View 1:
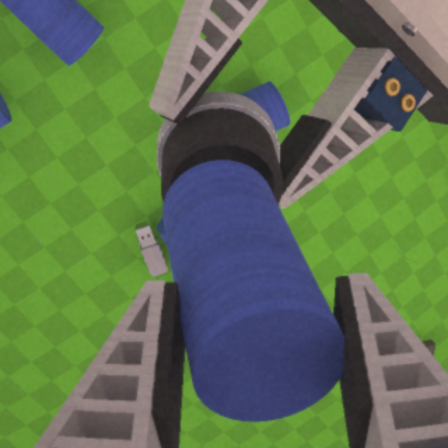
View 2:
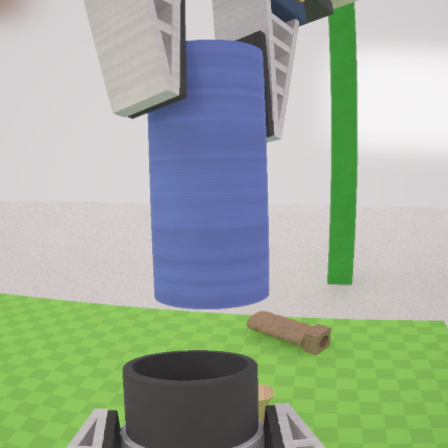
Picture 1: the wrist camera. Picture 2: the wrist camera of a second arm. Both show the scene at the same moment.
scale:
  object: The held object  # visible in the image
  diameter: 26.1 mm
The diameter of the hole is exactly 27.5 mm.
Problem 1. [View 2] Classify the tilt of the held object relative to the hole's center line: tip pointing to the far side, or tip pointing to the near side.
far side

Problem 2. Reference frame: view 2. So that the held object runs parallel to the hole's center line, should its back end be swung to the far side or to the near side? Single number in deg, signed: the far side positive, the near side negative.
8

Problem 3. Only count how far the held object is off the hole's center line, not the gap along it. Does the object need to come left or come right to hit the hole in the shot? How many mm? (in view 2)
Left, 5.5 mm

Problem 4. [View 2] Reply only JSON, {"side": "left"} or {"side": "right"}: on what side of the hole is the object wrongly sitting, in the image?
{"side": "right"}

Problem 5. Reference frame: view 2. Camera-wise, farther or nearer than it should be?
Nearer

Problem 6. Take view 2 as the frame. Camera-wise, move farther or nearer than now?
Farther

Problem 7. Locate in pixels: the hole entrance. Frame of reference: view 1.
[222, 190]

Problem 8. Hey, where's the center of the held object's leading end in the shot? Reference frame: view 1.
[218, 210]

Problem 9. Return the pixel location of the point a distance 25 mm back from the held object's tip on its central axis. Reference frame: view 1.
[238, 271]

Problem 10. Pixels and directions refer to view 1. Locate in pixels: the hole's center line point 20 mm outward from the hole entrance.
[228, 237]

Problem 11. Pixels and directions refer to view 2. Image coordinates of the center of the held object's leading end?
[211, 294]

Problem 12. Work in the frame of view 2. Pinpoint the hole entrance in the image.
[189, 364]

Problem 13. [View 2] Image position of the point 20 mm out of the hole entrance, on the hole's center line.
[187, 280]

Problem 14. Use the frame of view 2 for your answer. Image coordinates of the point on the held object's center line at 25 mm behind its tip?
[208, 183]

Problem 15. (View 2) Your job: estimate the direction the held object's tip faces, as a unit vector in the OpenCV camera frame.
[0.03, 1.00, 0.08]

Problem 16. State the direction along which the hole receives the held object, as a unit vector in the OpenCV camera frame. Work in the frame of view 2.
[0.03, 1.00, -0.05]

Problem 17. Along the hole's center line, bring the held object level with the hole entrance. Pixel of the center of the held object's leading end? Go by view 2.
[213, 366]

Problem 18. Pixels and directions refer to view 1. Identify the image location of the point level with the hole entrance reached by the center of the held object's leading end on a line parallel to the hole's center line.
[214, 171]

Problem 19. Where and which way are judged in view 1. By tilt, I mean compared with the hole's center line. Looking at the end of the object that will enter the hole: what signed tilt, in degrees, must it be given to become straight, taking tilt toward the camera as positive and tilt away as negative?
5°
